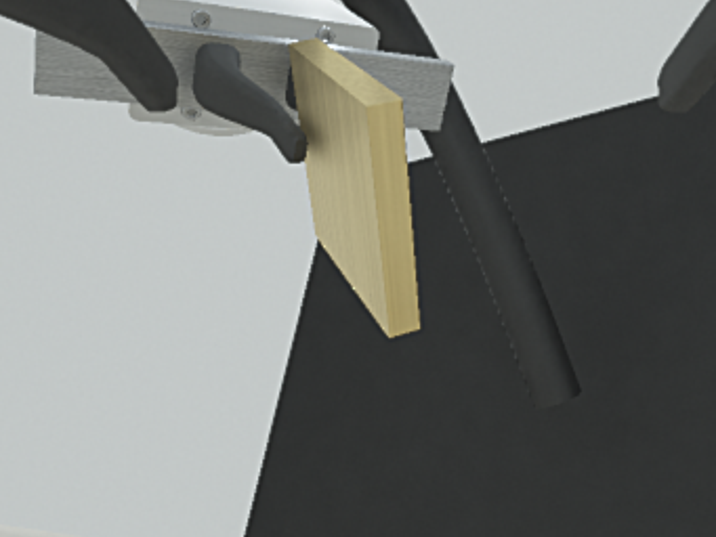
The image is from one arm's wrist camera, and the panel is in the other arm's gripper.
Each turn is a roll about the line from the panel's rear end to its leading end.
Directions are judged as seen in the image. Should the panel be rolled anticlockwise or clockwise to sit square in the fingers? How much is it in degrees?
16° clockwise
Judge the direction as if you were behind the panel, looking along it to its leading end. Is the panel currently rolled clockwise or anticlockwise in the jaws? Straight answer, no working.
Clockwise
